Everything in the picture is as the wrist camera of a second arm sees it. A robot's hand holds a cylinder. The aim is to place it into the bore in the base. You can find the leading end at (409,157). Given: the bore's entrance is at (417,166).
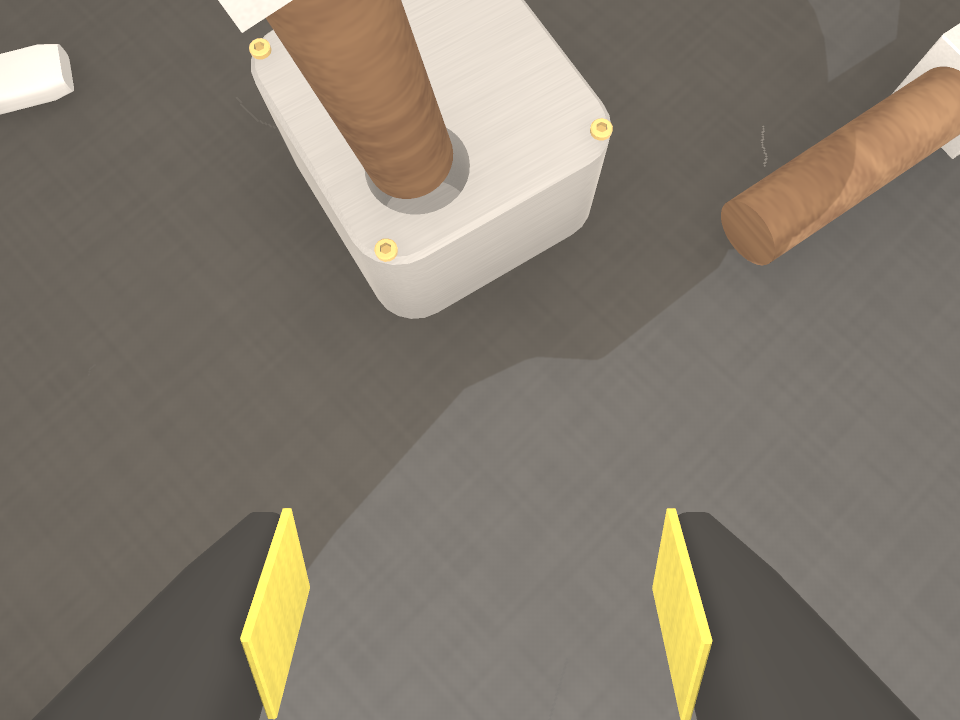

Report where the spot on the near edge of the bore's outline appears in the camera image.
(426,213)

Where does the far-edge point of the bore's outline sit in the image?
(408,121)

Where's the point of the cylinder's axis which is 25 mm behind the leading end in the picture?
(381,99)

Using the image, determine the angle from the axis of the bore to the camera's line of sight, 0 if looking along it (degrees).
31

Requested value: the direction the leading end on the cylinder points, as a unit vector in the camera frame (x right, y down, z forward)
[0.13, 0.17, 0.98]

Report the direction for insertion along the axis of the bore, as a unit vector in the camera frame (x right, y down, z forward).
[0.02, 0.27, 0.96]

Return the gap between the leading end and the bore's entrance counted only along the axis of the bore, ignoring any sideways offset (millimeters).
8.4

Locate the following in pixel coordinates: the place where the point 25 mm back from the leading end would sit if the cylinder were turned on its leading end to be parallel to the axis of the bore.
(395,88)

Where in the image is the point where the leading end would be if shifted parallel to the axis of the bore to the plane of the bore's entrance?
(413,175)

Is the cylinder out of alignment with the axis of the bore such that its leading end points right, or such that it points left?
Right

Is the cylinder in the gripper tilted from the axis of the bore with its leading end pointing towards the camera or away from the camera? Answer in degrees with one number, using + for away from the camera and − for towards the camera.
4

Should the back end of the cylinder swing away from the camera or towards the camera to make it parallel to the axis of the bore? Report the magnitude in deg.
4° away

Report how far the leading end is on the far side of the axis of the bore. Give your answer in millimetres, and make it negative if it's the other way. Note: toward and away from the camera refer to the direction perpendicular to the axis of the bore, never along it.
-2.3

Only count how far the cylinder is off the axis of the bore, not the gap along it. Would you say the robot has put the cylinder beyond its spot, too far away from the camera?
No

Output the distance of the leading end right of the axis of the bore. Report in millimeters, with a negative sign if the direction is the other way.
-1.3

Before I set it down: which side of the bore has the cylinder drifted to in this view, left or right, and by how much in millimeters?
Left, 1.3 millimeters
